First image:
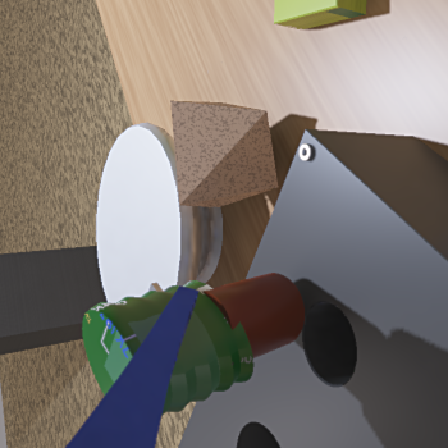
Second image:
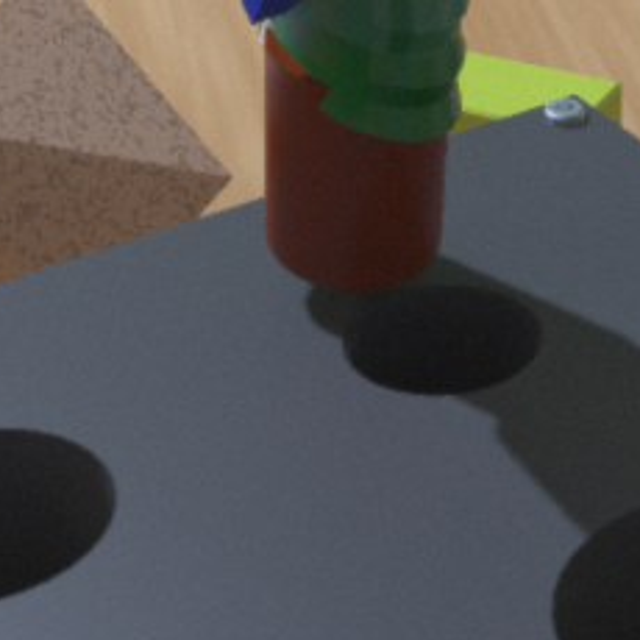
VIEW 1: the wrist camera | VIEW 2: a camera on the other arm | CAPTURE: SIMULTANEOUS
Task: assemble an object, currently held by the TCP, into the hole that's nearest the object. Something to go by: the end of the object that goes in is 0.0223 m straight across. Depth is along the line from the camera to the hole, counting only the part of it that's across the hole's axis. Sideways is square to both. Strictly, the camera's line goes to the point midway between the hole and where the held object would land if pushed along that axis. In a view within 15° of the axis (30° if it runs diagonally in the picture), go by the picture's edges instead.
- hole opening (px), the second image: [442, 338]
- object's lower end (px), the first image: [280, 307]
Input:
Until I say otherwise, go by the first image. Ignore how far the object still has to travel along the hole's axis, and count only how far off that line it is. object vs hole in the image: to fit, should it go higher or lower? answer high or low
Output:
low
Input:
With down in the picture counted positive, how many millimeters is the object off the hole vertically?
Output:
-13.5 mm
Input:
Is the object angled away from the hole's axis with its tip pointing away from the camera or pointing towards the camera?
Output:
away
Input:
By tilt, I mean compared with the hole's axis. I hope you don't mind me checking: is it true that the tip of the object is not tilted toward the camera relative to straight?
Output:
Yes
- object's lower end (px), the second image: [353, 240]
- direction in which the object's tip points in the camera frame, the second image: [-0.08, 0.67, 0.74]
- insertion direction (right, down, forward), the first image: [0.76, 0.04, 0.65]
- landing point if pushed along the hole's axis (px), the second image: [356, 278]
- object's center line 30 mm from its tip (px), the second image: [359, 29]
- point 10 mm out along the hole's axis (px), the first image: [302, 350]
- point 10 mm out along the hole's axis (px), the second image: [438, 267]
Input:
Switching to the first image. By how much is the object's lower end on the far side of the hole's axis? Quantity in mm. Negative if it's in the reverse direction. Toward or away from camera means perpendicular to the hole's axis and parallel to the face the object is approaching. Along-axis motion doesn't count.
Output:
+12.6
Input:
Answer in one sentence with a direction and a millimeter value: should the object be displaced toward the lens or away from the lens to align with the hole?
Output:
It should be displaced 12.6 mm toward the lens.
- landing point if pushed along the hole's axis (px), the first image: [293, 304]
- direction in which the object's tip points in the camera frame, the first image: [0.65, 0.00, 0.76]
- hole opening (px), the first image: [327, 343]
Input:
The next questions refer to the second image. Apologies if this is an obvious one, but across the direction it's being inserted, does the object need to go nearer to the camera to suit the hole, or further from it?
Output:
nearer
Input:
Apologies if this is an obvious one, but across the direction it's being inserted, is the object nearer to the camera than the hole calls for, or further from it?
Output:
further
